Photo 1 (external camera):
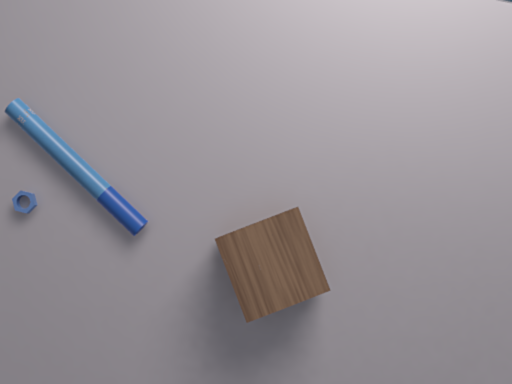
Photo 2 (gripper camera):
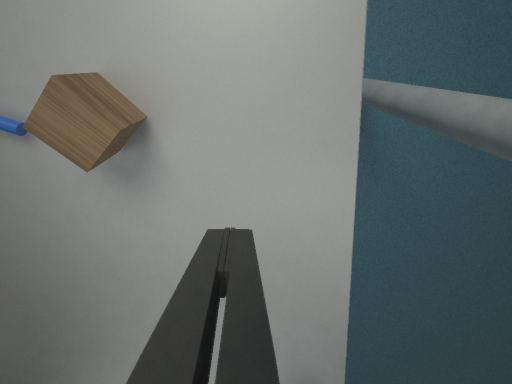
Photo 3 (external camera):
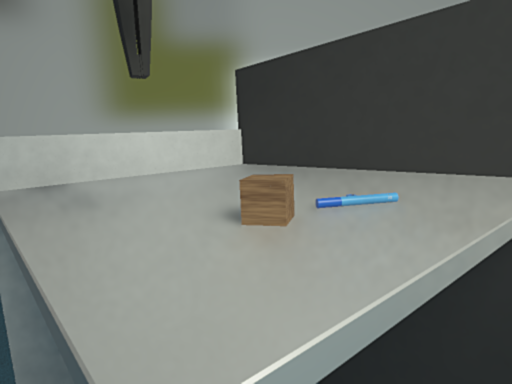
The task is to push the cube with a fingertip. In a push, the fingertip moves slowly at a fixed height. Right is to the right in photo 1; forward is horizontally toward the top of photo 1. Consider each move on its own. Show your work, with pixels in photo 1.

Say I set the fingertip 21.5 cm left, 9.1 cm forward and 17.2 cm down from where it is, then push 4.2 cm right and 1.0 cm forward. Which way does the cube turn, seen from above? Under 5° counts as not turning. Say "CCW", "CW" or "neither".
Center of mass: (271, 262)
Path: (175, 243) to (231, 230)
Looking along the push, its line passes 3.1 cm left of the center of mass.
Pushing on the left turns it clockwise.
Answer: CW

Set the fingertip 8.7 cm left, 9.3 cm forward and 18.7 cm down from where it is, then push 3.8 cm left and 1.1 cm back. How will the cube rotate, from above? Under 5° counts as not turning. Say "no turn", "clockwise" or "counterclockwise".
Center of mass: (271, 262)
Path: (342, 240) to (294, 254)
The line of the push goes through the center of mass.
That leaves almost no lever to turn it.
Answer: no turn
